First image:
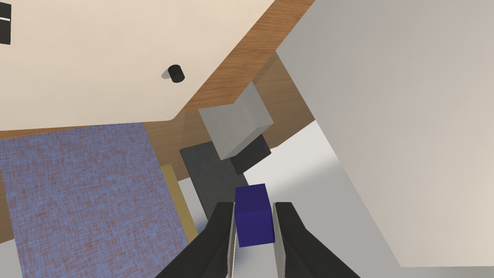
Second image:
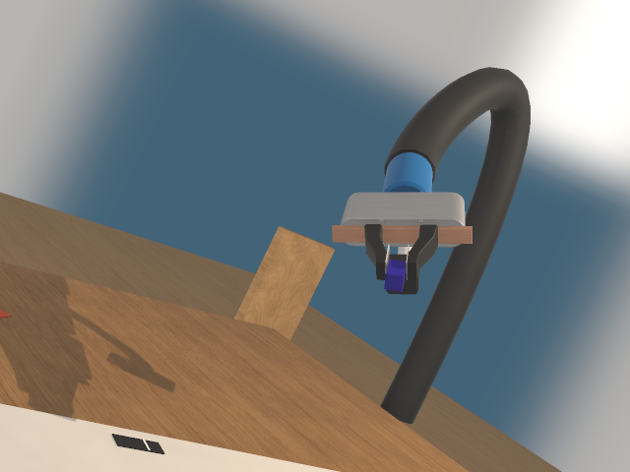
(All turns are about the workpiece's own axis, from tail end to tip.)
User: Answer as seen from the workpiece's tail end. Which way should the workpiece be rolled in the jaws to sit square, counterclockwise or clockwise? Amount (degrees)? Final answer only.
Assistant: 8 degrees clockwise

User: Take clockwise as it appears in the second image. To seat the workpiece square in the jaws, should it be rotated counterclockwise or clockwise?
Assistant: Counterclockwise

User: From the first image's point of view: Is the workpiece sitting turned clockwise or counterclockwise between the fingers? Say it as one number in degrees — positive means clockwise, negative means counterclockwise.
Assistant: -8

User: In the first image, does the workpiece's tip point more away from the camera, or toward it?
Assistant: Away

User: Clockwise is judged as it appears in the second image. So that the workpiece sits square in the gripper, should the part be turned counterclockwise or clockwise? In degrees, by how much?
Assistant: 8 degrees counterclockwise
